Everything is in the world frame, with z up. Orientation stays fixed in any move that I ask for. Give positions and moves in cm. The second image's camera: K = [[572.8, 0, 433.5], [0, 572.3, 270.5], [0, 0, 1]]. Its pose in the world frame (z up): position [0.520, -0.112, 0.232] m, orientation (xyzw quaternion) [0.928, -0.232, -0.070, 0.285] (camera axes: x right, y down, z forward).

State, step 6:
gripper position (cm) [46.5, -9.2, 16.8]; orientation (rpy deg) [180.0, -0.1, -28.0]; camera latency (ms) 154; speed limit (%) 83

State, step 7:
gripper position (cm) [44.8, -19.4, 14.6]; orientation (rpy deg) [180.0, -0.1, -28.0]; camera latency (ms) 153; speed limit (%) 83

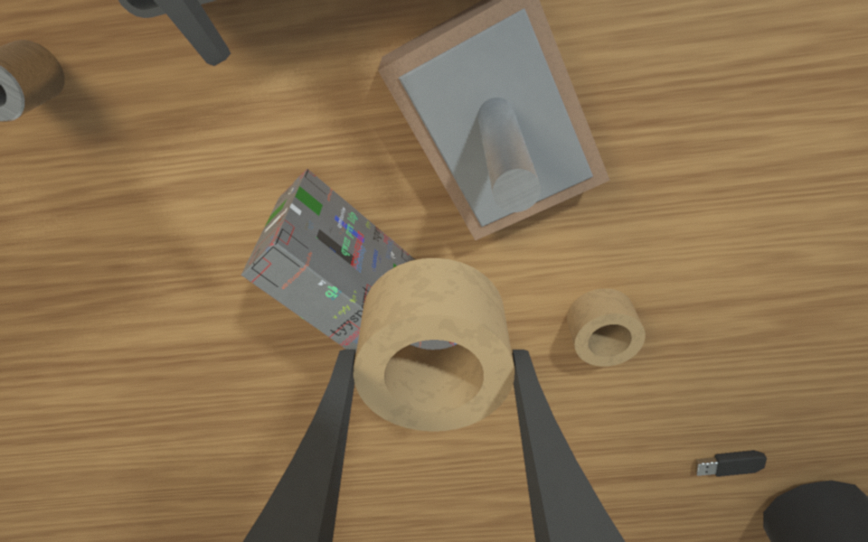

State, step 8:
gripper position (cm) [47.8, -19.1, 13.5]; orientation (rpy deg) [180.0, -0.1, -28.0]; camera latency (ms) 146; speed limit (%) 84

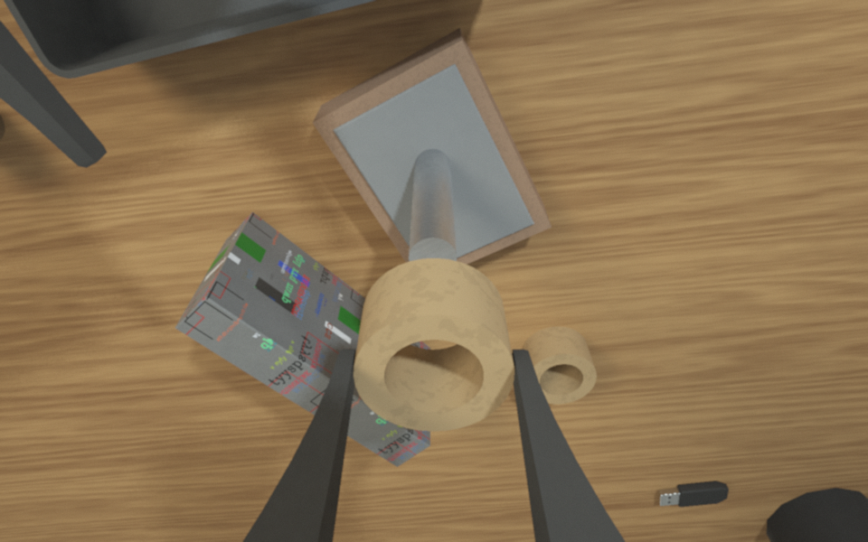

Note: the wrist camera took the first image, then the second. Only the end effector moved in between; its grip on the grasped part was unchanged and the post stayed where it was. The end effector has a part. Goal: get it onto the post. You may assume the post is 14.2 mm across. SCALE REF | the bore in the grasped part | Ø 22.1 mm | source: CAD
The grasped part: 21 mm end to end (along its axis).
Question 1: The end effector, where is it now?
[47.8, -19.1, 13.5]
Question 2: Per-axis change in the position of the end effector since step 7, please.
[3.0, 0.3, -1.1]
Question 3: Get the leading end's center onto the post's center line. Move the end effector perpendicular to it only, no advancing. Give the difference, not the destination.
[-0.1, -0.1, 0.0]
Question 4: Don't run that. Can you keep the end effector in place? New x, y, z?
[47.8, -19.1, 13.5]
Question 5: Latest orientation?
[180.0, -0.1, -28.0]
